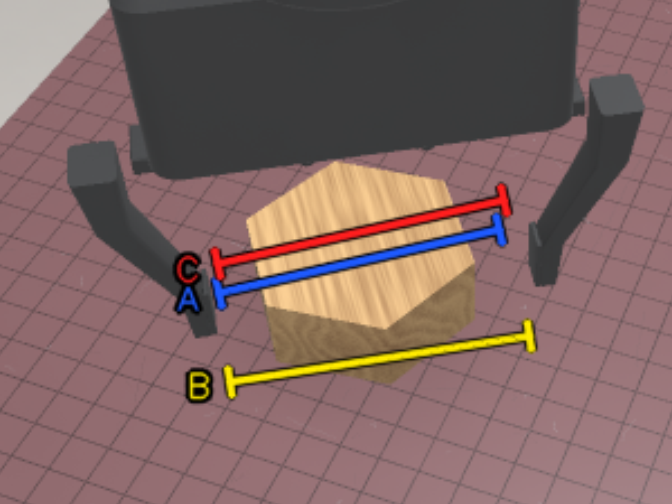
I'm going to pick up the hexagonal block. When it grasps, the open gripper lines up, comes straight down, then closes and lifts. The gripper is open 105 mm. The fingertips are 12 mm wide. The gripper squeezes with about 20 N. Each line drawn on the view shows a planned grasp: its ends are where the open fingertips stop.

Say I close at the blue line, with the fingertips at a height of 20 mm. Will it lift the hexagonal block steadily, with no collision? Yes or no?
Yes
